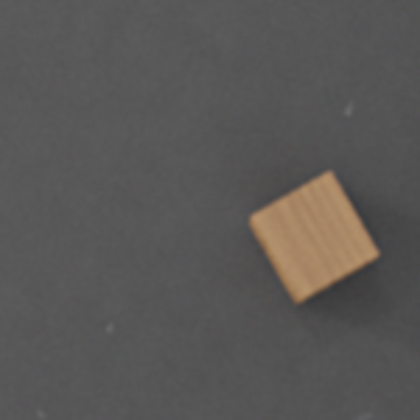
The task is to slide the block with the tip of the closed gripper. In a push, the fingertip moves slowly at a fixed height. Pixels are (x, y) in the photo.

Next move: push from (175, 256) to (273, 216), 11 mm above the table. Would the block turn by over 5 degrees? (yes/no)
yes
